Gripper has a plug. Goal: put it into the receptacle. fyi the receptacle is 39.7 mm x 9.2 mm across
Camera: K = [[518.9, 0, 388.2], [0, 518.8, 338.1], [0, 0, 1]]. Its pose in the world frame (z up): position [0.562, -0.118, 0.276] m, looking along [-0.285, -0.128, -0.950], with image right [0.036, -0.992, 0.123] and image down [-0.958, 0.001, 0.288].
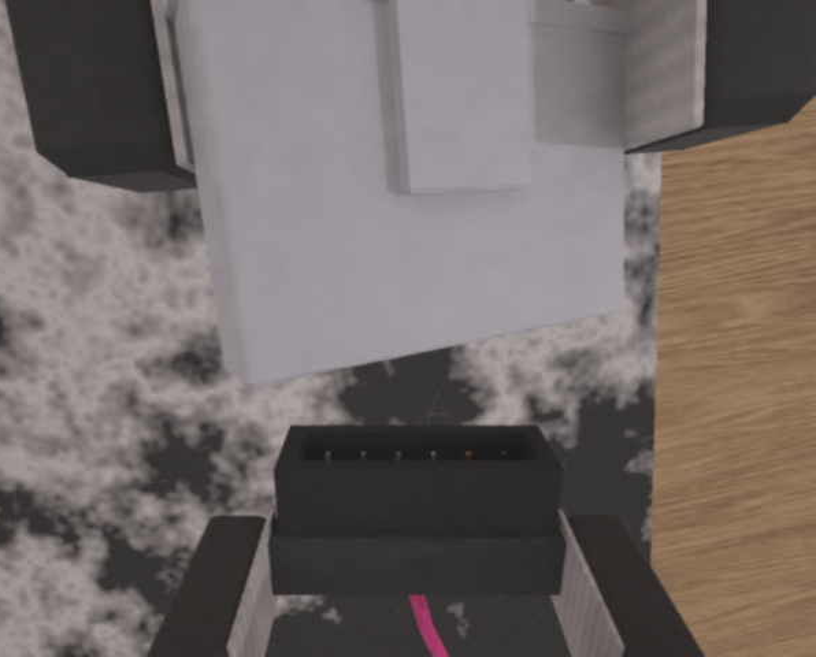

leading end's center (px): (445, 336)
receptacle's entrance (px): (415, 445)
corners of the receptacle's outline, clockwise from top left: (303, 432), (525, 432), (540, 460), (294, 460)
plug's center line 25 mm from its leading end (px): (426, 45)
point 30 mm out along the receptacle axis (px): (419, 271)
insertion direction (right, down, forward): [0.00, 0.95, 0.32]
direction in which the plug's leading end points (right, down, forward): [0.08, 0.98, 0.19]
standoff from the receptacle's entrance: 30 mm
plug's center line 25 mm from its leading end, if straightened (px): (456, 32)
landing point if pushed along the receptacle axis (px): (435, 591)
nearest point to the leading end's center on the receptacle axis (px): (419, 270)

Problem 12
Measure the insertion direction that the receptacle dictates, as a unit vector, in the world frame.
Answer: [-1.00, -0.04, -0.03]

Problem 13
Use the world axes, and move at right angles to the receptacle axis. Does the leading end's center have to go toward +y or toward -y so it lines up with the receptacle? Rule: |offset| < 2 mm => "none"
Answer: -y

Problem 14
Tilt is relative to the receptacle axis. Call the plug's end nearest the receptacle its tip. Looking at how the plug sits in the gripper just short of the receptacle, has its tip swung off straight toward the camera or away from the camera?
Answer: Its tip has swung 7° toward the camera.

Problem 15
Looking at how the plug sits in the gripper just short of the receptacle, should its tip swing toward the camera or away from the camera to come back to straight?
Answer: Its tip should swing 7° away from the camera.

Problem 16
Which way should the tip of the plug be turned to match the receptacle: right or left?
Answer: Left

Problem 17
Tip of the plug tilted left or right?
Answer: Right

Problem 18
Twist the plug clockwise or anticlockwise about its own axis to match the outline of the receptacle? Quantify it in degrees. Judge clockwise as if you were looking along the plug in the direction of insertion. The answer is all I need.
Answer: clockwise, 28 degrees

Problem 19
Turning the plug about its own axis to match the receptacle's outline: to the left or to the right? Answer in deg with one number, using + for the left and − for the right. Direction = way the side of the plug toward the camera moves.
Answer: 28

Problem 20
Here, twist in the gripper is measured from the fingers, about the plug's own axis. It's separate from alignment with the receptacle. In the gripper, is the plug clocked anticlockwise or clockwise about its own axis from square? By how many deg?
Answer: anticlockwise, 23 degrees

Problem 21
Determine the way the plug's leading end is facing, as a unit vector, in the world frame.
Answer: [-0.99, -0.11, 0.11]

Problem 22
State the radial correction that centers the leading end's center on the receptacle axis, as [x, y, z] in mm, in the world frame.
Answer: [1.1, -3.2, -31.6]

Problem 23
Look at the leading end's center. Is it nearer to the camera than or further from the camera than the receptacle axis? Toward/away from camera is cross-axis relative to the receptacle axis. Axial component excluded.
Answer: nearer

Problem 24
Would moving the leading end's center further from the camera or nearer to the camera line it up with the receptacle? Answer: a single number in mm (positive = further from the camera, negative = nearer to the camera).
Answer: 32
